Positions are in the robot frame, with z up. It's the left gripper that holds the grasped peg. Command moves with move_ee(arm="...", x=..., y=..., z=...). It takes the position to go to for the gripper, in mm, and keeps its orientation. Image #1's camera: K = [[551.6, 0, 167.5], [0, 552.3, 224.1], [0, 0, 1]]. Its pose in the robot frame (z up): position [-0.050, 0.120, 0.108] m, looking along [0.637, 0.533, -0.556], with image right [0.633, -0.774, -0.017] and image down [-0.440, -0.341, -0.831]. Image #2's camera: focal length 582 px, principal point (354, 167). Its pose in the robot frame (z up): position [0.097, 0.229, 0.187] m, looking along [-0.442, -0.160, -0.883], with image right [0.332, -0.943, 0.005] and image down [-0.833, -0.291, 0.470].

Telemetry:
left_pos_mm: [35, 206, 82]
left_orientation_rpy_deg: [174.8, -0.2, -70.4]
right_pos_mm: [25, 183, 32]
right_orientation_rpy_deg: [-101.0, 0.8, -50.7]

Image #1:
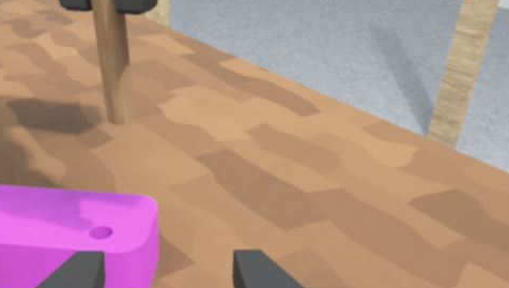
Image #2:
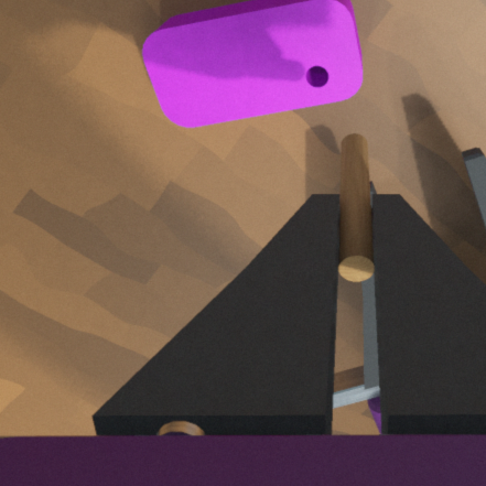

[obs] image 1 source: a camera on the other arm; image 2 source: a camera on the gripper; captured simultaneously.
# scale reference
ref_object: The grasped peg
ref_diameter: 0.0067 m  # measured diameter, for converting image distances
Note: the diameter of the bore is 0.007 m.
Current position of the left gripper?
[35, 206, 82]
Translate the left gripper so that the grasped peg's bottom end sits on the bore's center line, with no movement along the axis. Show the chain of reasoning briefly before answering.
Now at [35, 206, 82]
Move by [0, 12, 0]
x: 35 + 0 = 35
y: 206 + 12 = 218
z: 82 + 0 = 82
Answer: move_ee(arm="left", x=35, y=218, z=82)
